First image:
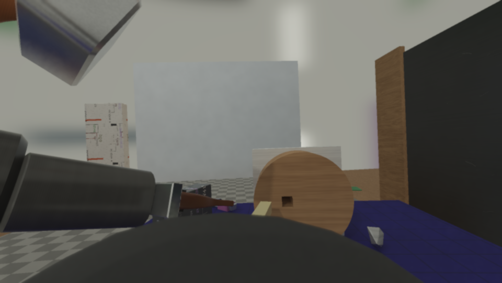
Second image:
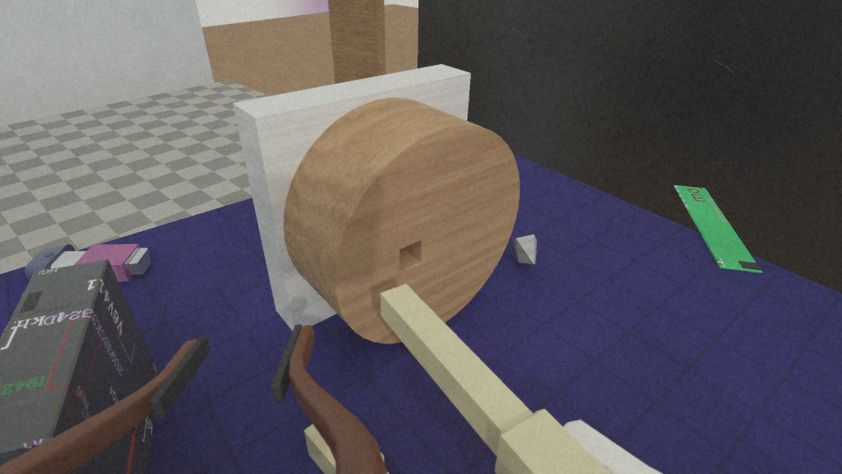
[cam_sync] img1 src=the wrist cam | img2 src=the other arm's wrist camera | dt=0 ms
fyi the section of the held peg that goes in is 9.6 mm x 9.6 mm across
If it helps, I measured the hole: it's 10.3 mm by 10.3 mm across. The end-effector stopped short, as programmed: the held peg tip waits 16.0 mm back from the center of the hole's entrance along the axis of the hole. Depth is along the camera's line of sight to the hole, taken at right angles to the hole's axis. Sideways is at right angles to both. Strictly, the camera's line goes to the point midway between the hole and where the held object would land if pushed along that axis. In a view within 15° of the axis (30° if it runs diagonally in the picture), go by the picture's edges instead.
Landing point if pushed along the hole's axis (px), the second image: (366, 275)
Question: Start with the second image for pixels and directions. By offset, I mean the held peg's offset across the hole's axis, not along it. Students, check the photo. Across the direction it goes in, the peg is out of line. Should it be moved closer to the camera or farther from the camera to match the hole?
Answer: Farther
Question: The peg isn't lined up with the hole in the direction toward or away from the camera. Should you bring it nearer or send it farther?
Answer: Farther
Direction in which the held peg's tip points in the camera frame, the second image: [-0.53, -0.44, 0.72]
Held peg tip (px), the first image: (266, 206)
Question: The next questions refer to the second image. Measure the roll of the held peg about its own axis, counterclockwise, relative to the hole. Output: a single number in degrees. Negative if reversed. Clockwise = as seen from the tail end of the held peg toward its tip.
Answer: -1
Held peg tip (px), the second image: (393, 299)
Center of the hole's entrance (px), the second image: (410, 256)
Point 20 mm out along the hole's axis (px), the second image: (446, 282)
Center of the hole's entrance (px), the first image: (287, 201)
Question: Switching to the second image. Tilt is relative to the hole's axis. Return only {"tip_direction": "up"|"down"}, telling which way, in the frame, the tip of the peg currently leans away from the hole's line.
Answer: {"tip_direction": "up"}
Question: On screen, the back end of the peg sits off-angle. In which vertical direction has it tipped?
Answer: Down
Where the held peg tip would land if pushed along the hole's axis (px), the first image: (266, 201)
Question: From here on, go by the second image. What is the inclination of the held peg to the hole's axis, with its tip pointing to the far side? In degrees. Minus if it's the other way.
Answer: 6
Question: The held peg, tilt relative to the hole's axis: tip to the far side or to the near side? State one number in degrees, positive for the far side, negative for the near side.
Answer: 6
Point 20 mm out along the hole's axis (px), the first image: (289, 208)
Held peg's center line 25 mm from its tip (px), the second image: (434, 345)
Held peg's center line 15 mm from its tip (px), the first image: (263, 211)
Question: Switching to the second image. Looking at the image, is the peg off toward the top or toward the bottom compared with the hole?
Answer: It's off toward the bottom of the image.
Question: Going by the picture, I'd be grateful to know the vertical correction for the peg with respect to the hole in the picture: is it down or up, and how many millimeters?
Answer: Up, 15.7 mm
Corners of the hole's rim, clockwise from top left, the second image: (399, 249), (421, 240), (421, 262), (399, 272)
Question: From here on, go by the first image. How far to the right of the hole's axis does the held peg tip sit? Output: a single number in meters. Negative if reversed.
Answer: -0.0199
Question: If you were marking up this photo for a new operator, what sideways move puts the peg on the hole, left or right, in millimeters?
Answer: Right, 19.9 mm
